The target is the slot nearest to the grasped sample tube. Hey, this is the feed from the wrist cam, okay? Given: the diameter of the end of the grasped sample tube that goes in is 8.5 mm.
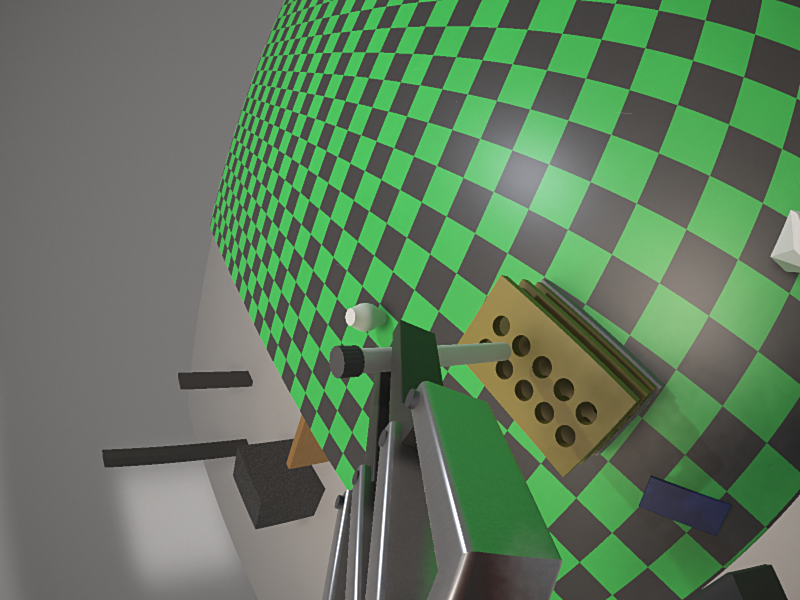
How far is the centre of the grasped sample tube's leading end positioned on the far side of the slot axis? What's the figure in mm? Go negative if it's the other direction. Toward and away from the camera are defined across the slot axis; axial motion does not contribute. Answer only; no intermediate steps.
0.4
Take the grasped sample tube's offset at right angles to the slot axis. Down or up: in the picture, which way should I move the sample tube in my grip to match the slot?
up
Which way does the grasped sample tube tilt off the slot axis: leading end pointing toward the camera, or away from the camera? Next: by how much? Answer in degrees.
toward, 4°
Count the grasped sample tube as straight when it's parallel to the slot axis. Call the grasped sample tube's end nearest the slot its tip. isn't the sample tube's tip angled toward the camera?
yes
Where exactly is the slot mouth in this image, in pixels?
(521, 345)
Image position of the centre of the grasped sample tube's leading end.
(505, 351)
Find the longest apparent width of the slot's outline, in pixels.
22 px
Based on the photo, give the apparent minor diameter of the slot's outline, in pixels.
18 px
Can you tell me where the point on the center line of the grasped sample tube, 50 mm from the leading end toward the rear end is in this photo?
(423, 357)
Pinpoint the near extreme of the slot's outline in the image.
(530, 345)
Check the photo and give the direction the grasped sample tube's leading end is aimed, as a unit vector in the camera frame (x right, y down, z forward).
[0.79, 0.03, 0.61]
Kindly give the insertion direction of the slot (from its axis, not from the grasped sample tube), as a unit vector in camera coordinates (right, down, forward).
[0.75, 0.04, 0.66]
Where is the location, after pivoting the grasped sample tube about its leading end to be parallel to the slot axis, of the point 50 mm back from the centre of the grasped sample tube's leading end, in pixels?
(429, 357)
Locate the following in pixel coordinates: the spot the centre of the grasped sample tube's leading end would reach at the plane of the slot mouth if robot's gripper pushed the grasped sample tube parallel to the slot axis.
(520, 349)
